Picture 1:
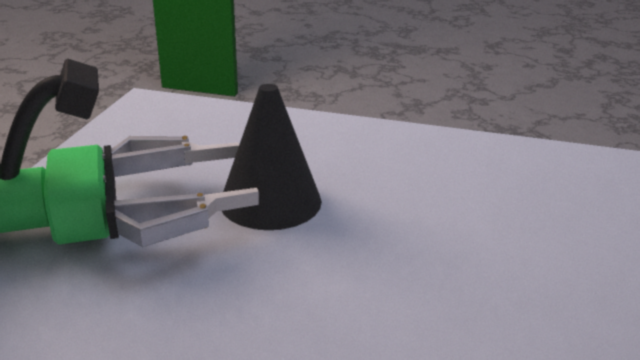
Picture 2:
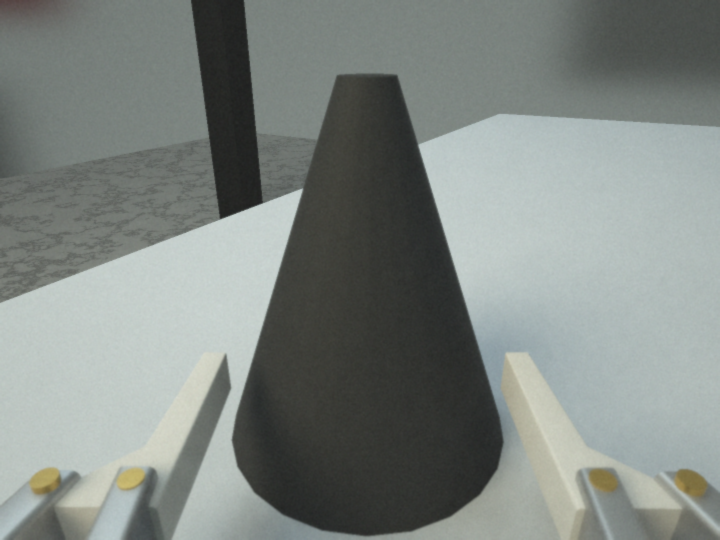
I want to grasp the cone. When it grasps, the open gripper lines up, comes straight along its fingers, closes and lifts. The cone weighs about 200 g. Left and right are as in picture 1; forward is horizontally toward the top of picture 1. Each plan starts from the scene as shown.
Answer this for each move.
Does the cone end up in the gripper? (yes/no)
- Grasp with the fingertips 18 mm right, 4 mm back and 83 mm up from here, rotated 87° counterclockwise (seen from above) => no
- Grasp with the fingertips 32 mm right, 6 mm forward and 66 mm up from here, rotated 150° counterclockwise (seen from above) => no
